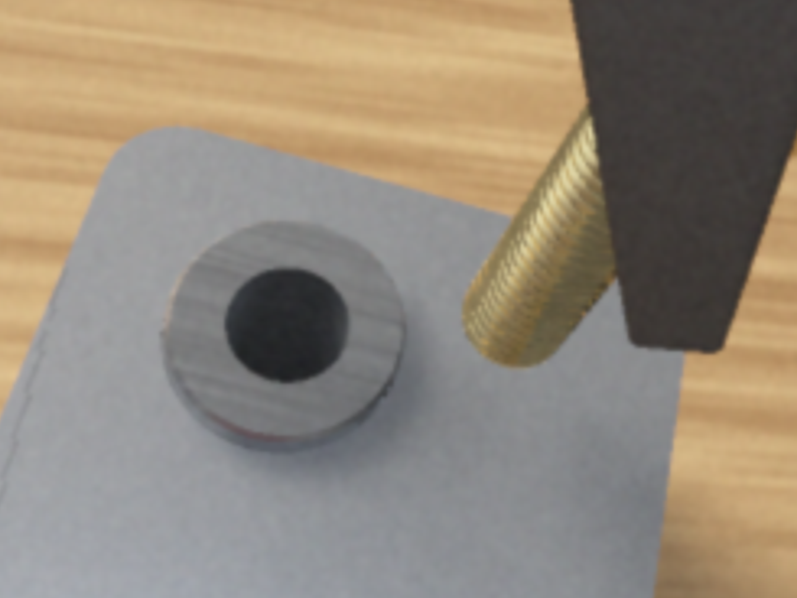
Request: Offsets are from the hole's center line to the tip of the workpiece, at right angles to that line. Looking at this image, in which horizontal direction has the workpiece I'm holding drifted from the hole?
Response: To the right.
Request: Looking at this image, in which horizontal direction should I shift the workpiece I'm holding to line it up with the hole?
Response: To the left.
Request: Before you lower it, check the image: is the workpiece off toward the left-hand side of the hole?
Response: No
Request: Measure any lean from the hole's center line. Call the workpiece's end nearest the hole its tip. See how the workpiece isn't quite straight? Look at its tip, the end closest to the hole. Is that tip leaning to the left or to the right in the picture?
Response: Left
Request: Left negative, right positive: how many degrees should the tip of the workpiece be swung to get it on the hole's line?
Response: 3°
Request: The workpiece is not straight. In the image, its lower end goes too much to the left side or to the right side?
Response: left
